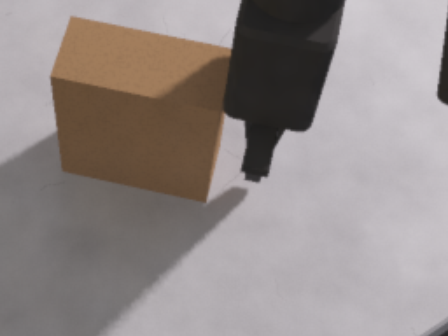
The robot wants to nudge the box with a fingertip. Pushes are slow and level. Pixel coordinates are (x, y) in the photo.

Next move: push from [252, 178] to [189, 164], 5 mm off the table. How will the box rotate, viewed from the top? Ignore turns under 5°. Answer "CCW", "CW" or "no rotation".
no rotation
